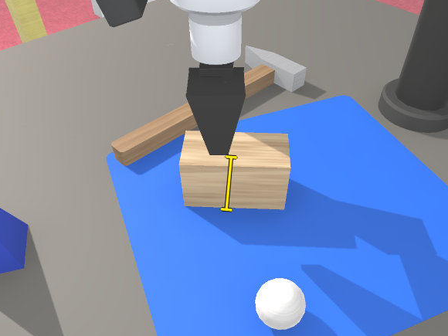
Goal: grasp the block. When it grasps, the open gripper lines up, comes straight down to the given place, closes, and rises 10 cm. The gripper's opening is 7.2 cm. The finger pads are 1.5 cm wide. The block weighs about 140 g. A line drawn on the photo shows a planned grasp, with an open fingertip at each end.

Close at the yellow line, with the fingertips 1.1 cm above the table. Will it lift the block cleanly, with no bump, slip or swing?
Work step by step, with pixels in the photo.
Open fingertips: (226, 209) and (231, 157)
Way in: clear.
The fingers overlap it by 4.2 cm from their tips.
Width at the pads: 4.6 cm
Once gripped, the pads press on it head-on.
Weight: about 140 g
Center of mass: (235, 170), 0.6 cm horizontally from the middle of where it's gripped
The pads can hold that.
Answer: Yes.
